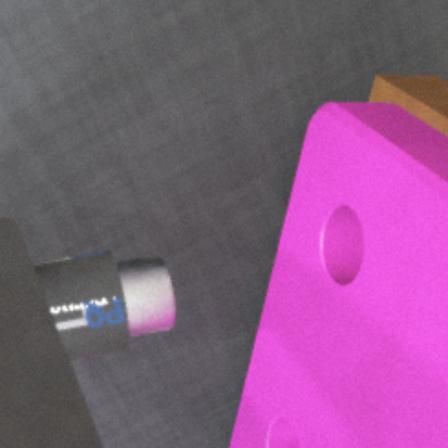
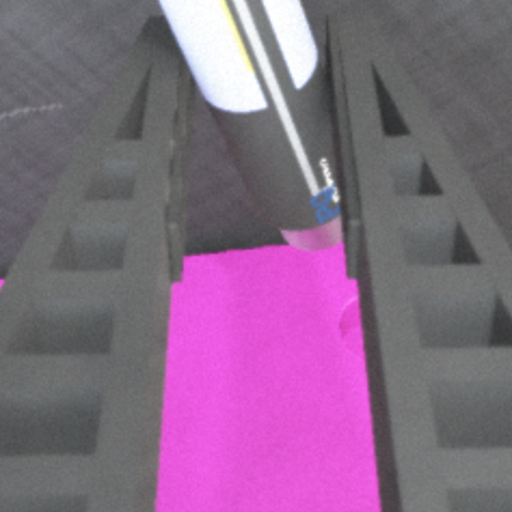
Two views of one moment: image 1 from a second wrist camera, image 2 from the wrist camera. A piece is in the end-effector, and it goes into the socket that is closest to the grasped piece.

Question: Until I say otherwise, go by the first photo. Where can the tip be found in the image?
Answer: [164, 291]

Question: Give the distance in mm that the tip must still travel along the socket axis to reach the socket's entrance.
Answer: 25.6 mm

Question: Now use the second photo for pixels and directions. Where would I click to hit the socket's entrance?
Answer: [377, 323]

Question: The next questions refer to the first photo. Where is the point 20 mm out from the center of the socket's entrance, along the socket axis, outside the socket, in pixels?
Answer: [211, 246]

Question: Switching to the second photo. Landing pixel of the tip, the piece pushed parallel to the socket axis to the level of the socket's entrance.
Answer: [328, 327]

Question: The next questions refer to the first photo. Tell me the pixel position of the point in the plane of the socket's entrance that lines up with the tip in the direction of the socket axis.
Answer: [327, 288]

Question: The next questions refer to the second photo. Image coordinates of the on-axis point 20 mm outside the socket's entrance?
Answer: [374, 241]

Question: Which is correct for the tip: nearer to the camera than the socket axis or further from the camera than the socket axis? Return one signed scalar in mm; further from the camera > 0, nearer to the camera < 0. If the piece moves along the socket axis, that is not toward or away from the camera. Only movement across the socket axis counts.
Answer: -0.4

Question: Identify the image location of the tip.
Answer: [319, 220]

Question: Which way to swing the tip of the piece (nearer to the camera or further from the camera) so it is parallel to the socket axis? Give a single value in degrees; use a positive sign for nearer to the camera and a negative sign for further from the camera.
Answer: 0

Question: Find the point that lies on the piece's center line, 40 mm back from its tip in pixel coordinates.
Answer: [233, 6]

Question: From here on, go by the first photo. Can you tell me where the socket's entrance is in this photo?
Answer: [341, 245]

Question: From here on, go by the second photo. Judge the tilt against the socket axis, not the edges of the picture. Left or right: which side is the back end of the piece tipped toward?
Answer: Left

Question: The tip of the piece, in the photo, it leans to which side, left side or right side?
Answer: right

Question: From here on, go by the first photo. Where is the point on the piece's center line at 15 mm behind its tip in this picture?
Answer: [64, 309]

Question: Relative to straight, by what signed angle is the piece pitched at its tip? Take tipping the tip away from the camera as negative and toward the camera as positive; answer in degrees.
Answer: +7°

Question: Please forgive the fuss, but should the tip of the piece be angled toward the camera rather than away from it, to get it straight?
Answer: No

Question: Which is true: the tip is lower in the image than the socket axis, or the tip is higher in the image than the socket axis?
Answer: lower

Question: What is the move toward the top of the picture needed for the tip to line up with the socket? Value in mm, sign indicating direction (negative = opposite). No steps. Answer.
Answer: 6.4
